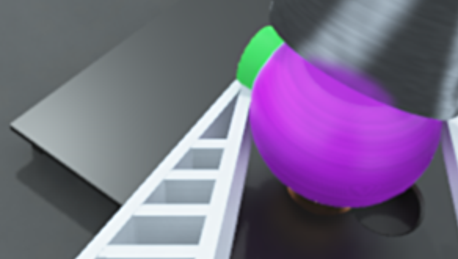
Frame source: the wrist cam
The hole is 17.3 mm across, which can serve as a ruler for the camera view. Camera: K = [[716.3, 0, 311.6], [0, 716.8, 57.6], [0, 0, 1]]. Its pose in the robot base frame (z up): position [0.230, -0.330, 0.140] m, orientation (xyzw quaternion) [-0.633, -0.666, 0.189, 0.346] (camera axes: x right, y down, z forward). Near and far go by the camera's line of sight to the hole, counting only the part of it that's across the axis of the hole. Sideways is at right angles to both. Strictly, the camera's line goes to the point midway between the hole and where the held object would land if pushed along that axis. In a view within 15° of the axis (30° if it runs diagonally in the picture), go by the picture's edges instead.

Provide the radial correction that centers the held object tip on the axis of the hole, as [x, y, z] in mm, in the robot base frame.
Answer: [0.9, 15.0, 0.0]
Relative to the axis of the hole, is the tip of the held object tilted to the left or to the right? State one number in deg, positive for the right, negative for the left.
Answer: 3
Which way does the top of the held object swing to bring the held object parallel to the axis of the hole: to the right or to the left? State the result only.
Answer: Right
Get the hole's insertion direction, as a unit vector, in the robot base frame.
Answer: [0.00, 0.00, -1.00]
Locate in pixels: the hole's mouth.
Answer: (385, 199)
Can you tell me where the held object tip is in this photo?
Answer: (323, 184)
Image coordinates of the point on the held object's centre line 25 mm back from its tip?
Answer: (346, 109)
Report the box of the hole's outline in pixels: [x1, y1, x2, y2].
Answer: [348, 167, 422, 233]
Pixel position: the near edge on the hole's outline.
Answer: (373, 228)
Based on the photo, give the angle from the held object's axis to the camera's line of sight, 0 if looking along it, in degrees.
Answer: 38
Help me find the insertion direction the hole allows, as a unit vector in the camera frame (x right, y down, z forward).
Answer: [-0.22, 0.69, 0.69]
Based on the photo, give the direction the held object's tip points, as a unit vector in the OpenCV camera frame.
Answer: [-0.18, 0.71, 0.68]
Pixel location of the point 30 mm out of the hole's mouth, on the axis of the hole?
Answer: (430, 115)
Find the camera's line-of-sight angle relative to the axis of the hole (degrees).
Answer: 38
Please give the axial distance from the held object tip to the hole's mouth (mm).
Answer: 2.0
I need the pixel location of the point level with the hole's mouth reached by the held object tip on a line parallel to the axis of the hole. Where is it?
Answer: (320, 189)
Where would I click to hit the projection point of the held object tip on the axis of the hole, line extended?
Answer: (388, 194)
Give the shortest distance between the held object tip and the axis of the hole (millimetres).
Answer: 15.1
